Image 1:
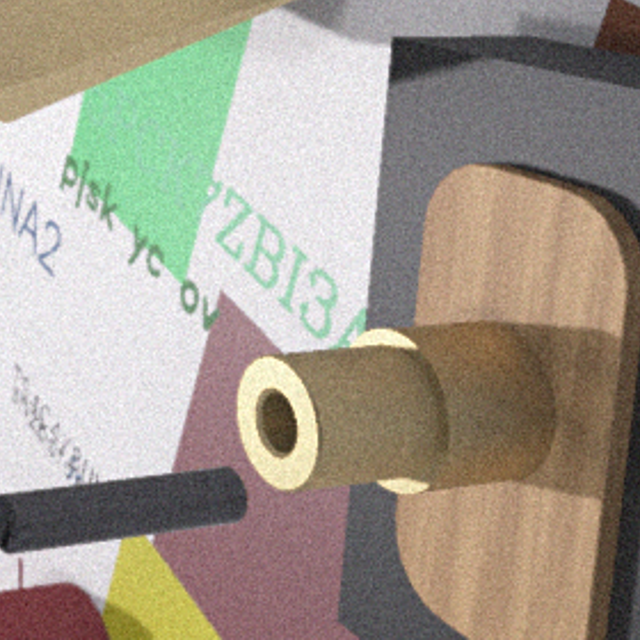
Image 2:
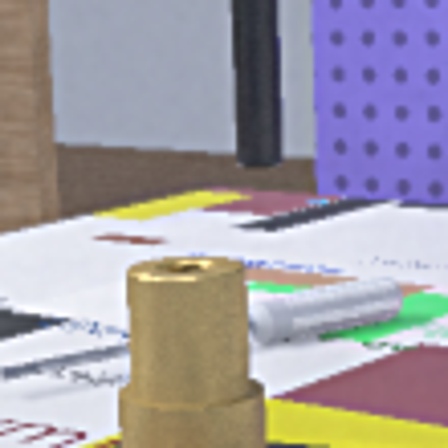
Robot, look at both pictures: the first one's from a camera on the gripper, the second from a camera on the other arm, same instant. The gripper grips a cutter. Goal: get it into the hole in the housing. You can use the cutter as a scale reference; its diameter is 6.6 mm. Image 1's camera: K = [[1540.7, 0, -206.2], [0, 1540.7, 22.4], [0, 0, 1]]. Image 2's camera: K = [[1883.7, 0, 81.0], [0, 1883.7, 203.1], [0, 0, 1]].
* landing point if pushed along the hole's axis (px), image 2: [264, 272]
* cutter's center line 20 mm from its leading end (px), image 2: [255, 21]
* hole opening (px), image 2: [185, 266]
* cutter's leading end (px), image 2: [260, 165]
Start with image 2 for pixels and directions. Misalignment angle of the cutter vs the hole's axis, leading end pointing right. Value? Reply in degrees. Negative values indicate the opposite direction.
0
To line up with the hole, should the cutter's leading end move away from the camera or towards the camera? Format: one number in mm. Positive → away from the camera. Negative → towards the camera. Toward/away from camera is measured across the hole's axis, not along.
7.1
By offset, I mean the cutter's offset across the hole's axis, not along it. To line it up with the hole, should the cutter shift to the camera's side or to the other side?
the other side
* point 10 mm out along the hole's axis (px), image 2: [183, 197]
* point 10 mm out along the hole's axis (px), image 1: [210, 430]
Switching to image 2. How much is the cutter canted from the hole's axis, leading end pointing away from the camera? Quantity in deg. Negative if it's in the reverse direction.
0
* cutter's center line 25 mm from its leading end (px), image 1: [48, 518]
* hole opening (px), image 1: [275, 422]
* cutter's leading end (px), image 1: [234, 493]
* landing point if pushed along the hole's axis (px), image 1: [339, 480]
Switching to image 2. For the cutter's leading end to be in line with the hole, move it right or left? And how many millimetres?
left, 11.1 mm
